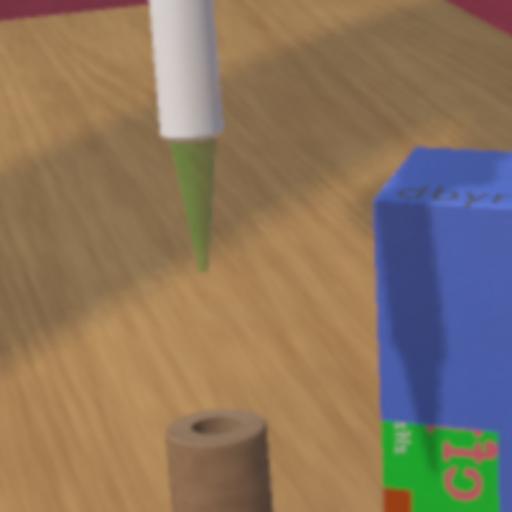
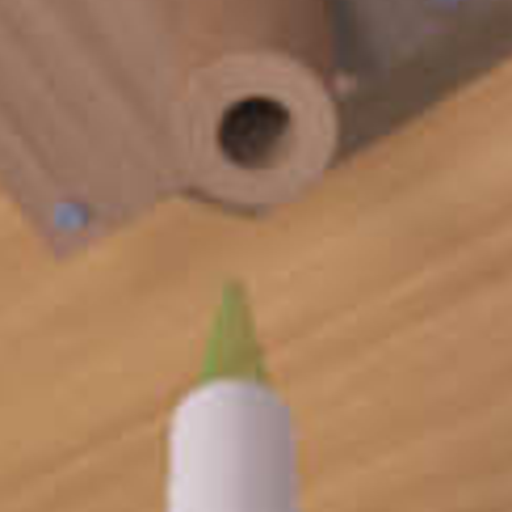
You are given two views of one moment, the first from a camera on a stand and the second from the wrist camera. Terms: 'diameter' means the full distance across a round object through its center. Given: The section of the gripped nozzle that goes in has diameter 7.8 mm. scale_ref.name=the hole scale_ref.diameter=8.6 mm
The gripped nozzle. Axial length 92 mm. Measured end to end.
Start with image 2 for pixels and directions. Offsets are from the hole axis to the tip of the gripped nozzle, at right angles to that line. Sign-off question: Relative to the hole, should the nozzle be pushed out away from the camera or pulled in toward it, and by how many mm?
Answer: In toward the camera, 1.1 mm

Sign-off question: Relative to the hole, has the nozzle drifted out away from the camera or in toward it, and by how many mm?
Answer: Out away from the camera, 1.1 mm

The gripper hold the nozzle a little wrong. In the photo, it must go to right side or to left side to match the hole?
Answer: Right side

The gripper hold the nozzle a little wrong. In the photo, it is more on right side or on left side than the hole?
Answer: Left side

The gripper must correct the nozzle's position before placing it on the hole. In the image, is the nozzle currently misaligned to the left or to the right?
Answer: To the left
